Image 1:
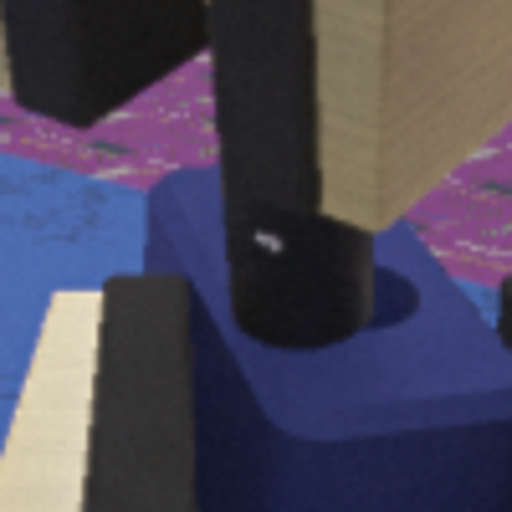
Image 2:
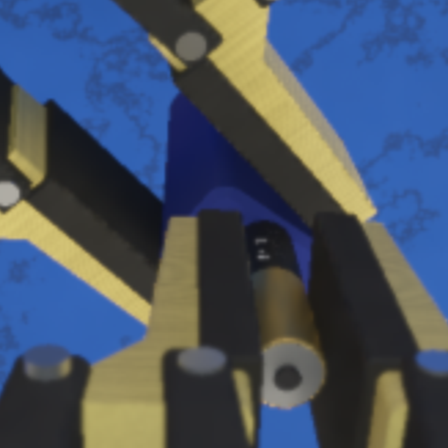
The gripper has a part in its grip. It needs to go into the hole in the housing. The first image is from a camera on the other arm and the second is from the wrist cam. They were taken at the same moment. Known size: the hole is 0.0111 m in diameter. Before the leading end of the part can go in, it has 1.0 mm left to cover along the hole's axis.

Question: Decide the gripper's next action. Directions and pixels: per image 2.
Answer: Tilt the part's rear end 10.6° further from the camera, pivoting on its tip. Move the part 1 mm to the left and 6 mm further from the camera. Then guide it straight in.
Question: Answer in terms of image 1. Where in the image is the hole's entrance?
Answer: (348, 293)
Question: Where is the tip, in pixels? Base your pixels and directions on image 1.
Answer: (302, 308)
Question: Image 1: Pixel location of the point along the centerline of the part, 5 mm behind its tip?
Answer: (299, 253)
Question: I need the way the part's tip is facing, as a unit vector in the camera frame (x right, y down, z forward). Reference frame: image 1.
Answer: [0.05, 0.74, 0.67]
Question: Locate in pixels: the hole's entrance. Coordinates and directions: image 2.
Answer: (259, 272)
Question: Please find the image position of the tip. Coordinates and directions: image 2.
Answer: (262, 247)
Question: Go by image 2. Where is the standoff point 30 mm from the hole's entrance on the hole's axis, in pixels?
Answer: (270, 384)
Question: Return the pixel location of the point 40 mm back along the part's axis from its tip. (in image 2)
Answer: (284, 360)
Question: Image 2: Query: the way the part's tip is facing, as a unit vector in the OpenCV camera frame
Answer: [-0.02, -0.41, 0.91]
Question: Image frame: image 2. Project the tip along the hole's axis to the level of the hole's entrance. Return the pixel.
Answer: (262, 244)
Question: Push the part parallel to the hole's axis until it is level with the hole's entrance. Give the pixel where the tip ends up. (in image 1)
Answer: (301, 320)
